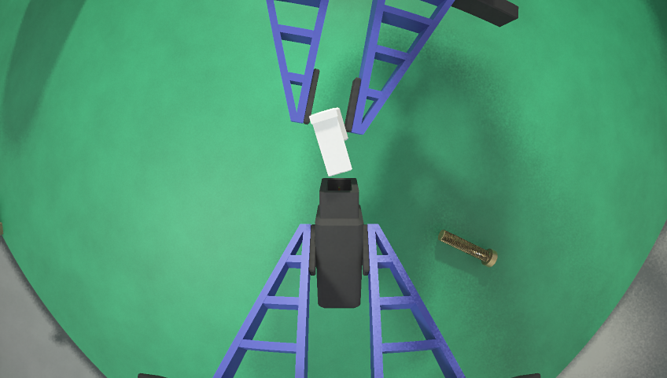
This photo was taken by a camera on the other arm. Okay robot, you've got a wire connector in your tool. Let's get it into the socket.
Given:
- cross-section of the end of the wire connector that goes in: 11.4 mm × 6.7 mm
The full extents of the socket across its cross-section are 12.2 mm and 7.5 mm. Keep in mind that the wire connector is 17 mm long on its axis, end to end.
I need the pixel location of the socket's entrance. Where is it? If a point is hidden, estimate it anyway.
(339, 184)
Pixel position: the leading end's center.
(339, 169)
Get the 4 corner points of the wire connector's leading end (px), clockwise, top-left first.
(327, 168), (348, 161), (352, 170), (328, 177)
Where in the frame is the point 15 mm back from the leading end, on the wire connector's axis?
(324, 119)
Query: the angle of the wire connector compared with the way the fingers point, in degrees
28 degrees
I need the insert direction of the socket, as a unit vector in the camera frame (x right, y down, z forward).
[0.00, 0.96, 0.27]
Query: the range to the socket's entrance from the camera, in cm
9.4 cm
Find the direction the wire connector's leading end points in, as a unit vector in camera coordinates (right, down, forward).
[0.28, 0.92, 0.27]
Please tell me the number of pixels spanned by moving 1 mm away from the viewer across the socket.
0.9
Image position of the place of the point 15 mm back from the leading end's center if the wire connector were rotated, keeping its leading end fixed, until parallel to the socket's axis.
(339, 116)
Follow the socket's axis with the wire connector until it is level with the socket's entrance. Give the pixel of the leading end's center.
(339, 188)
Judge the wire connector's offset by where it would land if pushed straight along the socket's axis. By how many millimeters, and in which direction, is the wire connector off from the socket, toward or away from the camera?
4 mm toward the camera
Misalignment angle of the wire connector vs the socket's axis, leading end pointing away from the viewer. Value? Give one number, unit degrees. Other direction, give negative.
0
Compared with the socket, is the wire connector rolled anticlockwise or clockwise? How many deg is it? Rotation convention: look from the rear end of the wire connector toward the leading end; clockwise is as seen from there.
Anticlockwise, 3 degrees
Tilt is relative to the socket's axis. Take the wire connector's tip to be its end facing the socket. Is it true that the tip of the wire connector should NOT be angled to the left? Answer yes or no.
no
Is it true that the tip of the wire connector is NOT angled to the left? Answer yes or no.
yes
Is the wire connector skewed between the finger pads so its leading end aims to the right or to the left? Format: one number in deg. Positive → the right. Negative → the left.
28
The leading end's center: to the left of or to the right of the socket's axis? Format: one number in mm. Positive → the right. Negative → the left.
0
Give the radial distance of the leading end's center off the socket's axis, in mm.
4 mm
